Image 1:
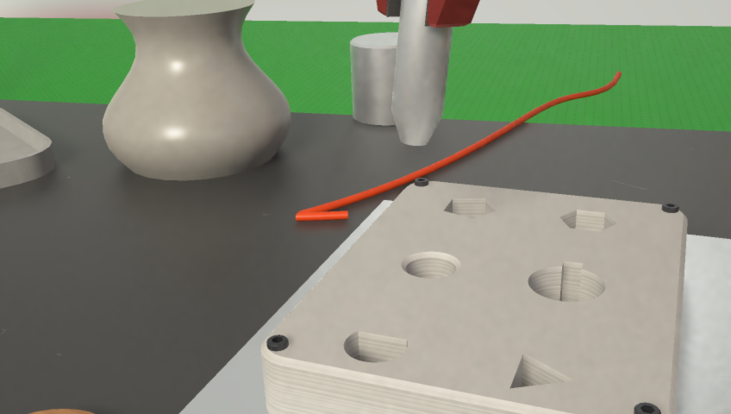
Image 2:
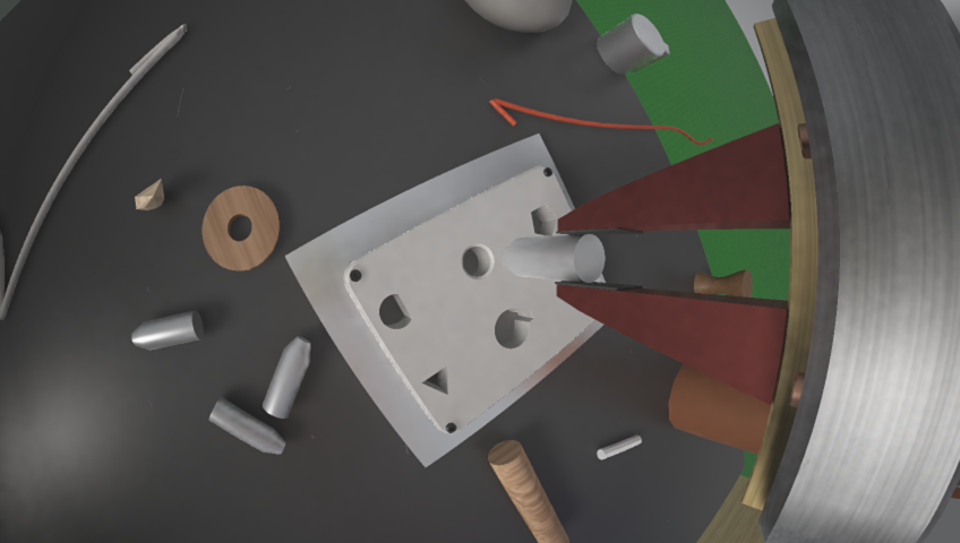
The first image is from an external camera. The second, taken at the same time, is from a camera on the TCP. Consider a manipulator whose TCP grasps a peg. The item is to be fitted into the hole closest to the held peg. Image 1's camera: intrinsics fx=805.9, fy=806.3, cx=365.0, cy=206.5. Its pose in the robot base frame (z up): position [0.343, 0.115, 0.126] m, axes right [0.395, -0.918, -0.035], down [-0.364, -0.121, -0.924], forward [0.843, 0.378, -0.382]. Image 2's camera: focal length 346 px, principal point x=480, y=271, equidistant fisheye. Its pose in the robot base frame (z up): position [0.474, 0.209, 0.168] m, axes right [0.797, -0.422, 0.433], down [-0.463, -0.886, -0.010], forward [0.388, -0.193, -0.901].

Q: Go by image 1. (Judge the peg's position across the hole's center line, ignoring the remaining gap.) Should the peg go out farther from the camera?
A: Yes

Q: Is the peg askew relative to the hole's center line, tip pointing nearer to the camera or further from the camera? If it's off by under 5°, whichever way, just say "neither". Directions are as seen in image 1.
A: neither

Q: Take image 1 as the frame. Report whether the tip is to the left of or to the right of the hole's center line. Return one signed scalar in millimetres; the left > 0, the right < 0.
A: 4.3
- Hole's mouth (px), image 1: x=430, y=264
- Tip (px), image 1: x=414, y=141
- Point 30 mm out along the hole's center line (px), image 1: x=430, y=164
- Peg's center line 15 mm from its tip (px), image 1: x=419, y=85
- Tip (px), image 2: x=508, y=256
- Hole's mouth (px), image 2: x=478, y=261
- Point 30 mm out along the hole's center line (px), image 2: x=511, y=258
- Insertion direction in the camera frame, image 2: [-0.43, 0.01, 0.90]
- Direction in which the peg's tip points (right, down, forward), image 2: [-0.52, -0.04, 0.85]
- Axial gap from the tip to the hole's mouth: 37.7 mm
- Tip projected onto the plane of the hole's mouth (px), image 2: x=466, y=260
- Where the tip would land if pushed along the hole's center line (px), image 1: x=415, y=270

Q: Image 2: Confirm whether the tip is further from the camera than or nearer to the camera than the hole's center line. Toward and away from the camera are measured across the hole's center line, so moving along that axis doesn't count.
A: Nearer

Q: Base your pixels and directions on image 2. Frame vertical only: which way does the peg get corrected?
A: Toward the bottom

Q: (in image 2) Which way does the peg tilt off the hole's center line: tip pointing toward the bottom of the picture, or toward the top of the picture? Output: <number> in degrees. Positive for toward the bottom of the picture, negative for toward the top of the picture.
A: -4

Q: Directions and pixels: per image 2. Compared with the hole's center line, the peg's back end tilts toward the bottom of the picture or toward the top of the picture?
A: Down
